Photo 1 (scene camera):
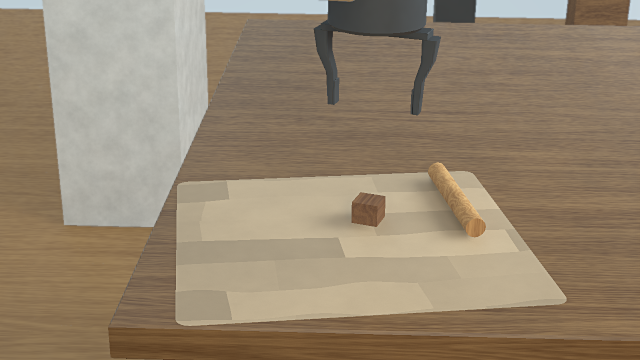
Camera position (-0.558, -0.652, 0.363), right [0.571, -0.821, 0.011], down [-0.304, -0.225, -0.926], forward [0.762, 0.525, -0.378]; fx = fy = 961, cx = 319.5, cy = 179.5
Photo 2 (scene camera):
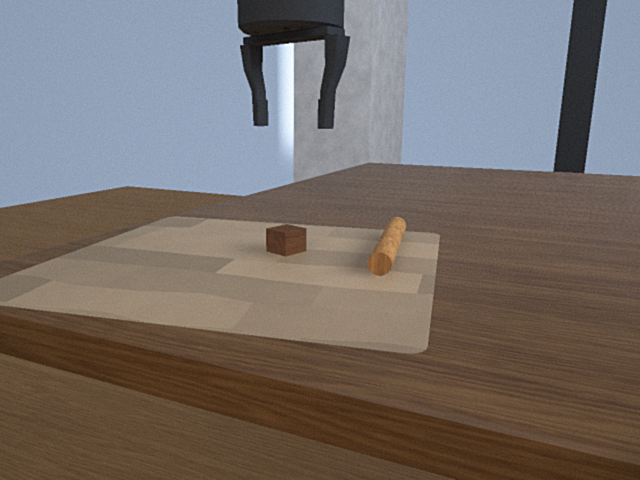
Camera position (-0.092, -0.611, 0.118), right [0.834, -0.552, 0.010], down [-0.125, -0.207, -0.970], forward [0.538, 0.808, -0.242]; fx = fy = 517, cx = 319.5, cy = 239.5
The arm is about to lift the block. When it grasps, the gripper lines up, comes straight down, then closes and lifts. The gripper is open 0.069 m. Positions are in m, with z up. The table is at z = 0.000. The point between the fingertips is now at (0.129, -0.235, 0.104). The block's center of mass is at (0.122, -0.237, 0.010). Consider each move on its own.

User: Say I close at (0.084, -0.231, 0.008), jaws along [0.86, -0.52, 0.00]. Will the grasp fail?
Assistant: Yes

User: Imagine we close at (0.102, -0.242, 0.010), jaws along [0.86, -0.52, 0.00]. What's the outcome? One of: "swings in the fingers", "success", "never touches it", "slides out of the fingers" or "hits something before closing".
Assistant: slides out of the fingers

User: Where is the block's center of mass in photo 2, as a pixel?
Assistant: (286, 239)

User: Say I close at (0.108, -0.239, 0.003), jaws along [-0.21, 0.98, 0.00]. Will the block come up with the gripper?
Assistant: Yes

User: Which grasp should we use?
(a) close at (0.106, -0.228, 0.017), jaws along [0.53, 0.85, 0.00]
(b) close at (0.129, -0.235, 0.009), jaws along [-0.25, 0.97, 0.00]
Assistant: (b)

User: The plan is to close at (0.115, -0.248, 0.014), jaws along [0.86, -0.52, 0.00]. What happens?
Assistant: A finger catches its edge, and pushes it aside.

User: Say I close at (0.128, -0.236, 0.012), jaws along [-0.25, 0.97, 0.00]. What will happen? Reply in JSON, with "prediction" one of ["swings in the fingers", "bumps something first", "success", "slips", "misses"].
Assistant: {"prediction": "success"}

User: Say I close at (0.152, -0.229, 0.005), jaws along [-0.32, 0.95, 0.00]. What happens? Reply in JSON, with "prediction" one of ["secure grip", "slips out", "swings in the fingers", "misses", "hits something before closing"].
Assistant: {"prediction": "misses"}

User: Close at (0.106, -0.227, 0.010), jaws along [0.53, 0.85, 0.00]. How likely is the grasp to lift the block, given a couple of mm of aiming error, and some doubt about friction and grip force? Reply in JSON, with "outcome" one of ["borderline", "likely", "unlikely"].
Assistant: {"outcome": "unlikely"}

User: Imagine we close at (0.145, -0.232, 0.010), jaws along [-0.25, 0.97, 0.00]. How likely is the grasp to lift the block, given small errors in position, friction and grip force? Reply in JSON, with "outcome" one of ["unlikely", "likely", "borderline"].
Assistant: {"outcome": "unlikely"}

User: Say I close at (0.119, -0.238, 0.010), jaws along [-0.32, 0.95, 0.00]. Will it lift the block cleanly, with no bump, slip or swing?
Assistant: Yes

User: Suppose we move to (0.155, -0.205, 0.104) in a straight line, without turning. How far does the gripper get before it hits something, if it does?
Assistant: All the way

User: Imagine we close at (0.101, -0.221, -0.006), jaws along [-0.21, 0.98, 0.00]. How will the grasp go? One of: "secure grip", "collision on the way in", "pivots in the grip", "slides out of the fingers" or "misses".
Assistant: collision on the way in
